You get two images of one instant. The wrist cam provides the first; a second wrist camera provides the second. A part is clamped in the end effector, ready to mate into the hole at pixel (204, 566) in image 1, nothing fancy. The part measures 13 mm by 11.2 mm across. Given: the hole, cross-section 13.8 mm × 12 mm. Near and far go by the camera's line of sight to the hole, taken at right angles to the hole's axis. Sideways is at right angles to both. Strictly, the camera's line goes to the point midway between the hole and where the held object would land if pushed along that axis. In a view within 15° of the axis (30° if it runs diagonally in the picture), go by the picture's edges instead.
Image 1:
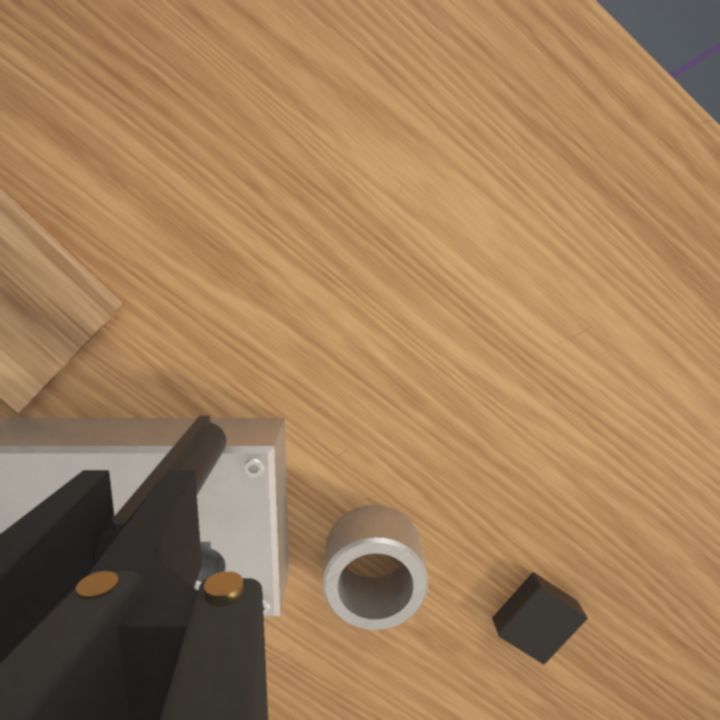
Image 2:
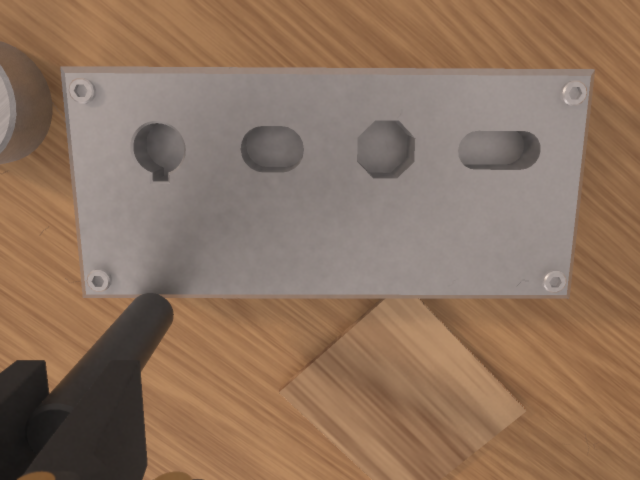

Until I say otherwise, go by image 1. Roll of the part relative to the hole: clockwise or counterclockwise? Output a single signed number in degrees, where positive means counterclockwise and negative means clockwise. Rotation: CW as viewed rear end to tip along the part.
0

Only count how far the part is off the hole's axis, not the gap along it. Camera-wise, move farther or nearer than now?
Farther

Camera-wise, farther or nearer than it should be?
Nearer

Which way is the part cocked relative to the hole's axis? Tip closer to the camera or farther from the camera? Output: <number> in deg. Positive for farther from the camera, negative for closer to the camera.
0

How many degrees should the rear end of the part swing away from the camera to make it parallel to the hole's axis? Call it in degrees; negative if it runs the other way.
0
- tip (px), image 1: [207, 439]
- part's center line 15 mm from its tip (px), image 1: [190, 462]
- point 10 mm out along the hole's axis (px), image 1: [194, 588]
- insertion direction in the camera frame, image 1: [-0.01, -0.24, 0.97]
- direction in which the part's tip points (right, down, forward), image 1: [-0.01, -0.24, 0.97]
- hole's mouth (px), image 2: [158, 149]
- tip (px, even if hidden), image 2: [152, 313]
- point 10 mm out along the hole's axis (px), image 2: [146, 152]
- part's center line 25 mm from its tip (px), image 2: [119, 355]
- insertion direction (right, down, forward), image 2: [-0.01, -0.24, 0.97]
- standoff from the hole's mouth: 1.1 mm
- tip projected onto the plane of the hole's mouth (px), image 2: [153, 311]
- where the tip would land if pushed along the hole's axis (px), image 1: [208, 438]
